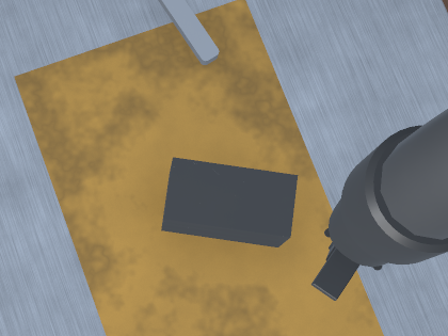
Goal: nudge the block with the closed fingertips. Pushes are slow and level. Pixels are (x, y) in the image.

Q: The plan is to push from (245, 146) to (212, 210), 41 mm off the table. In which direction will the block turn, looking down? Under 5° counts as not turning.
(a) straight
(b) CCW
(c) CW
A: b
